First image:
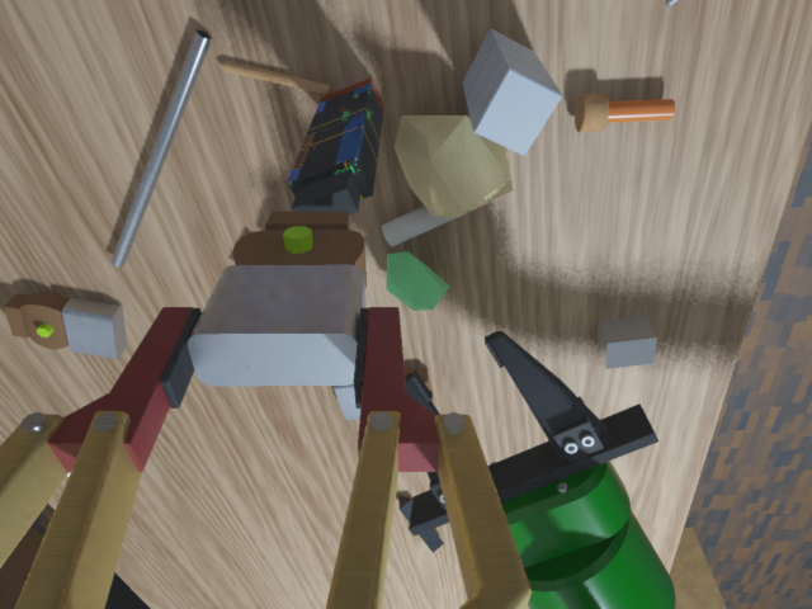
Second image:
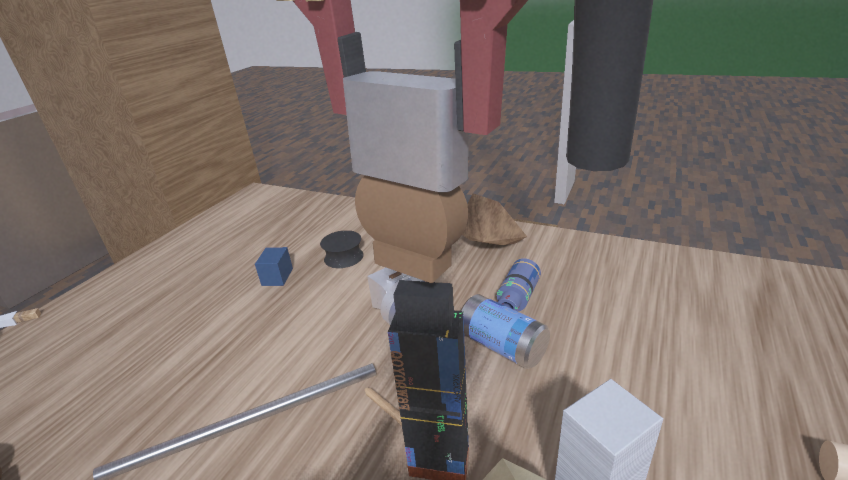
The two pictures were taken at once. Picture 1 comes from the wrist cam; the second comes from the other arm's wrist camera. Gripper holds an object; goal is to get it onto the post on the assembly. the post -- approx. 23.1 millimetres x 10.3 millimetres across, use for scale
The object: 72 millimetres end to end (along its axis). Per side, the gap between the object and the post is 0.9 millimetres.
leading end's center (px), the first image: (312, 230)
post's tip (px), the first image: (324, 210)
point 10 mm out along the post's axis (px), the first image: (321, 223)
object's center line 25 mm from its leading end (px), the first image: (302, 266)
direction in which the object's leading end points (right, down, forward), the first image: [-0.01, -0.58, 0.82]
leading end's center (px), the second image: (412, 264)
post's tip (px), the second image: (423, 288)
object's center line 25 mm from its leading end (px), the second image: (410, 208)
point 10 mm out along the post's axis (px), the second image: (421, 269)
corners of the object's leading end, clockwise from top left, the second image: (373, 263), (395, 247), (452, 265), (432, 284)
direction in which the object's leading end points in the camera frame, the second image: [0.03, 0.87, 0.49]
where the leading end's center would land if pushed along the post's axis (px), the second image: (415, 288)
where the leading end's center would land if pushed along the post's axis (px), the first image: (316, 213)
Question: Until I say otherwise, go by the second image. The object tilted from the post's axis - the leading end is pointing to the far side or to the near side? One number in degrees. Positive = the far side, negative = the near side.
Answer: -2
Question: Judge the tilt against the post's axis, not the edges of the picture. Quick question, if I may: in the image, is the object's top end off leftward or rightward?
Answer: It is off 3° rightward.
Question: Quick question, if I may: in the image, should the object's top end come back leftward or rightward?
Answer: It should come back 3° leftward.
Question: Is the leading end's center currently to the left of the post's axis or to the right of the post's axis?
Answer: left
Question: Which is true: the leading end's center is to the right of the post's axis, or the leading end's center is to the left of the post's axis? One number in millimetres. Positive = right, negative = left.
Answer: -3
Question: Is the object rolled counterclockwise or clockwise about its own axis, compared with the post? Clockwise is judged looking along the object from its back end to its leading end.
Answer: clockwise
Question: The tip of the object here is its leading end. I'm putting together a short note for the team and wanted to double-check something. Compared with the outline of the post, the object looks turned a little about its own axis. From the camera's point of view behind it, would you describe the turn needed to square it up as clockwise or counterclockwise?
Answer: Counterclockwise
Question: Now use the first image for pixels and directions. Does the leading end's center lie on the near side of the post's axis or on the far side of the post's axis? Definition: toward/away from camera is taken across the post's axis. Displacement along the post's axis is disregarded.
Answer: far side
